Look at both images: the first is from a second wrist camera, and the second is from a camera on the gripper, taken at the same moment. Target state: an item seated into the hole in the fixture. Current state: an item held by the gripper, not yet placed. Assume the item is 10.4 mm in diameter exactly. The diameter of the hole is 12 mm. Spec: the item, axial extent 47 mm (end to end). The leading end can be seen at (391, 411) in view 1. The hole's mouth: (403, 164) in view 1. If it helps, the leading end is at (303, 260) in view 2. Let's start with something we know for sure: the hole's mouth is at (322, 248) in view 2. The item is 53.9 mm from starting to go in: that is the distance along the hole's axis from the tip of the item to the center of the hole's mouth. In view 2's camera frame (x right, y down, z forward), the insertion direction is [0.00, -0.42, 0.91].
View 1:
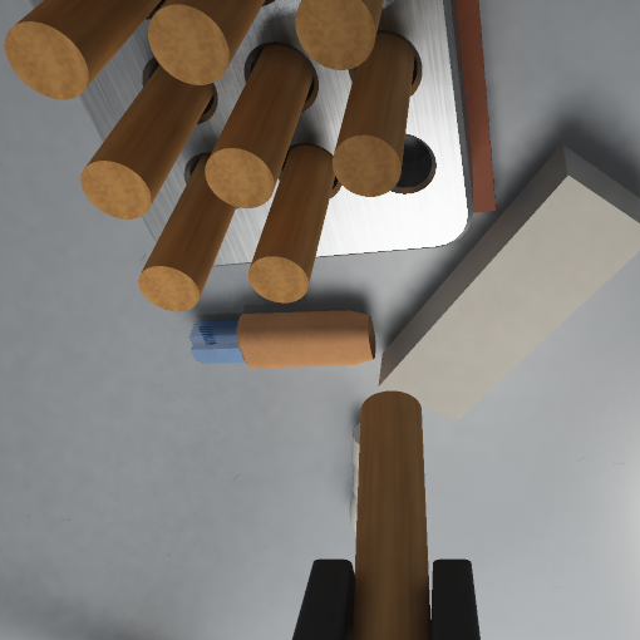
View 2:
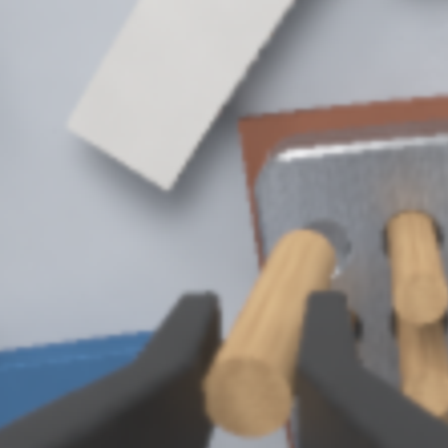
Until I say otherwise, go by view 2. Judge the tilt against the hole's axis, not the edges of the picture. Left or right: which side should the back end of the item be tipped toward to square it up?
Right

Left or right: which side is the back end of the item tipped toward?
Left

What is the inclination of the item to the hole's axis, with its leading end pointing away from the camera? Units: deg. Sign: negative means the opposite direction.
-0.8

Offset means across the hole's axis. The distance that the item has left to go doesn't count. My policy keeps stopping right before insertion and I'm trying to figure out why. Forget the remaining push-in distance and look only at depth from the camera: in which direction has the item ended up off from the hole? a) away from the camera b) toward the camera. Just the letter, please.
b

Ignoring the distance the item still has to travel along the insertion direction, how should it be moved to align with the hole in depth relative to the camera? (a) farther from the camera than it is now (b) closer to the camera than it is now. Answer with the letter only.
a

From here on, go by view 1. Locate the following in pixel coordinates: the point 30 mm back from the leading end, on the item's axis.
(391, 572)

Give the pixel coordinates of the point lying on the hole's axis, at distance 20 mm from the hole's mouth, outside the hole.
(396, 219)

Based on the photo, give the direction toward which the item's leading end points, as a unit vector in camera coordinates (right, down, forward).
[-0.07, -0.73, 0.68]

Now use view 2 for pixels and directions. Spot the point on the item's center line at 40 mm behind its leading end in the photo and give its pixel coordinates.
(257, 371)

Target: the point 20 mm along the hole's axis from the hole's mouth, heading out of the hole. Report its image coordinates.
(317, 279)

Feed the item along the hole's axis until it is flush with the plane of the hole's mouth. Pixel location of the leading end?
(320, 179)

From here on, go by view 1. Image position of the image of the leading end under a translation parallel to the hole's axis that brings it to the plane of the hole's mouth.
(408, 228)

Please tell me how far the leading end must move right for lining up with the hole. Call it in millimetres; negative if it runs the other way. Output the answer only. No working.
-2.6

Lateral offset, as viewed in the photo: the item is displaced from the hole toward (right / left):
Right
